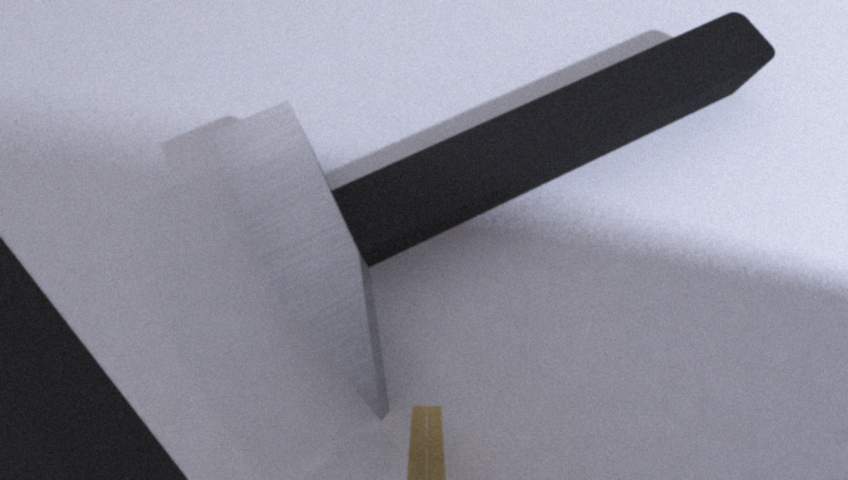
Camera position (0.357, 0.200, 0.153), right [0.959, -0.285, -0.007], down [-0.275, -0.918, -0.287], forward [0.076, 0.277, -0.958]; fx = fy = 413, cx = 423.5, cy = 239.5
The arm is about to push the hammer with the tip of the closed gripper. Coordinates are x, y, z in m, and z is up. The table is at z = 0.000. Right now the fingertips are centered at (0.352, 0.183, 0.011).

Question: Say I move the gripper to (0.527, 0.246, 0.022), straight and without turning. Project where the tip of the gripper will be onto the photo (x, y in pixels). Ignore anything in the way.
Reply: (836, 98)

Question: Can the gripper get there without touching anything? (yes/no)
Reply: yes

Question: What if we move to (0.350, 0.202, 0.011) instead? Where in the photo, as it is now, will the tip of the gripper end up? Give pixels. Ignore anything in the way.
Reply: (405, 362)

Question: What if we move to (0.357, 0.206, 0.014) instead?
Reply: (421, 345)
